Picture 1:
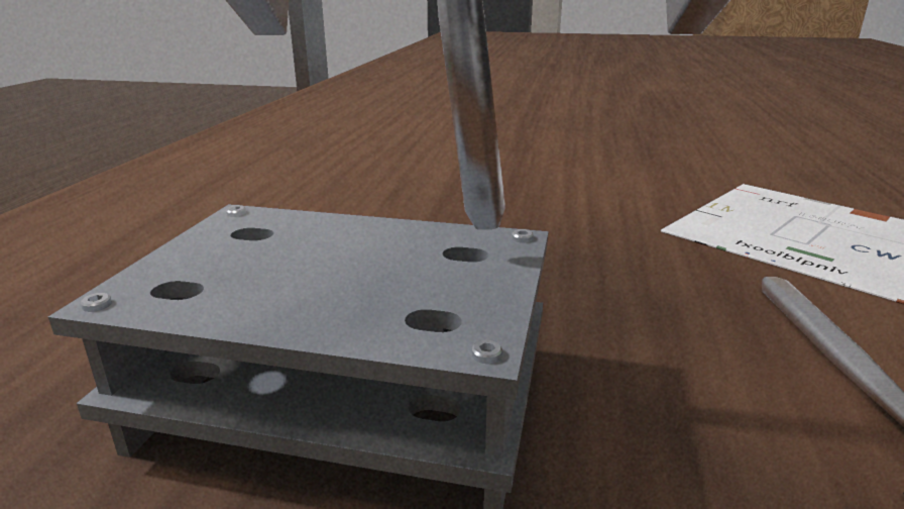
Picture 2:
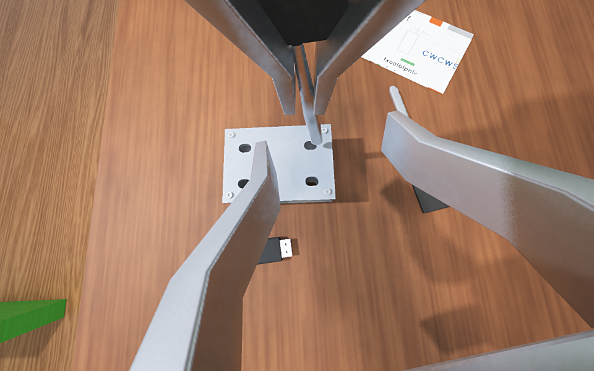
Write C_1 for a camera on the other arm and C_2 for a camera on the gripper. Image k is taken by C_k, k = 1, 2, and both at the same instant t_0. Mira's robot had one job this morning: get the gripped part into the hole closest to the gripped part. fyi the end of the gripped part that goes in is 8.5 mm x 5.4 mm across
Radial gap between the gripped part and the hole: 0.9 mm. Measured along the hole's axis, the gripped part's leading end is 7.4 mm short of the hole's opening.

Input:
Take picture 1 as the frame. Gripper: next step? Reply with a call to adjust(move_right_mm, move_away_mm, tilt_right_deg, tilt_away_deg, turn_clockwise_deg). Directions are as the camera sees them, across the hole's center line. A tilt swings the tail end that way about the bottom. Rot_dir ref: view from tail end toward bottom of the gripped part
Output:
adjust(-4.5, 2.1, 8, -2, -3)
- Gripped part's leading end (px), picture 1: (487, 226)
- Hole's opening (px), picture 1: (465, 254)
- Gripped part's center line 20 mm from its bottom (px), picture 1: (475, 132)
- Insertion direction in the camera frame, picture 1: [0.00, 0.91, 0.42]
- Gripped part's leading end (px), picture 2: (317, 142)
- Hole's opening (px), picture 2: (310, 145)
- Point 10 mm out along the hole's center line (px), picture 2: (310, 140)
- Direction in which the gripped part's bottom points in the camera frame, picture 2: [0.18, 0.17, 0.97]
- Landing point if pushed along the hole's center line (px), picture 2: (316, 146)
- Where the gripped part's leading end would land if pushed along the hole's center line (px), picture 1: (486, 258)
